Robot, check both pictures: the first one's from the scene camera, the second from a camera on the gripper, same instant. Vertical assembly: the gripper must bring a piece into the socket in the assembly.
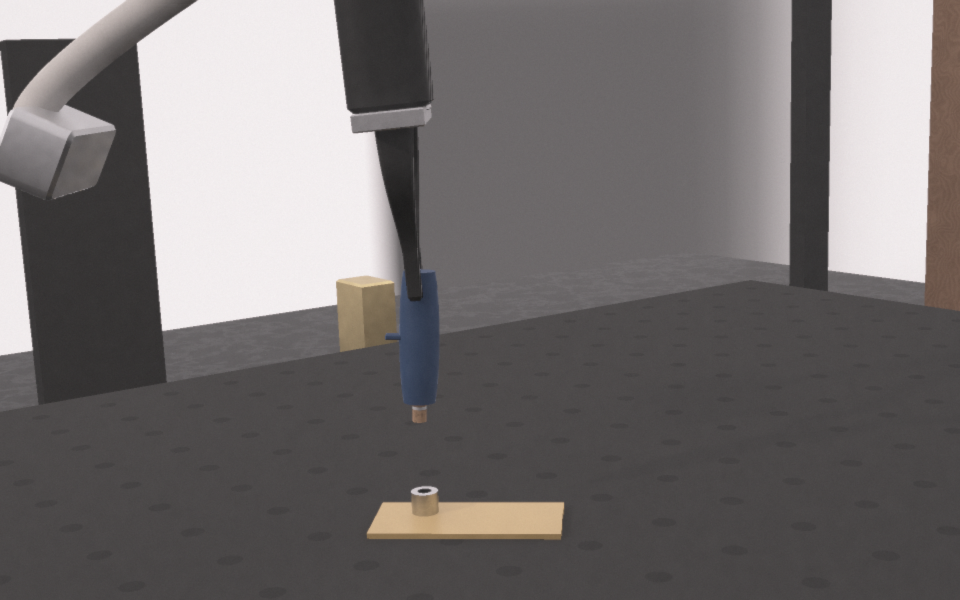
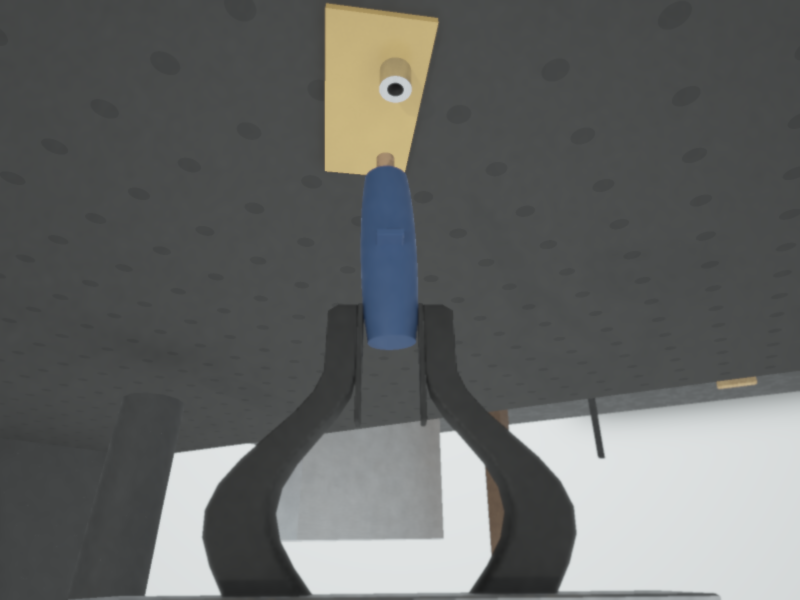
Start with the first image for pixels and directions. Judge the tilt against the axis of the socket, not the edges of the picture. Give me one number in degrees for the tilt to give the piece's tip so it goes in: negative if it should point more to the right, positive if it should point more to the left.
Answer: -3°

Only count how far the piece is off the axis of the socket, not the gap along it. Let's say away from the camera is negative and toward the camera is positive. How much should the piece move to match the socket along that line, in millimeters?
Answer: -3 mm

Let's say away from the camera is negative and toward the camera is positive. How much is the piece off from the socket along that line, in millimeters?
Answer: +3 mm

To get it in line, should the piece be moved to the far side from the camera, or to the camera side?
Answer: To the far side from the camera, 3 mm.

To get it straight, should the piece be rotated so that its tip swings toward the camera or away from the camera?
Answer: Away from the camera

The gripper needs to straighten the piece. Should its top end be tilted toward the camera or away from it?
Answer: toward

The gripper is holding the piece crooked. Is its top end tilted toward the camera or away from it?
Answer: away
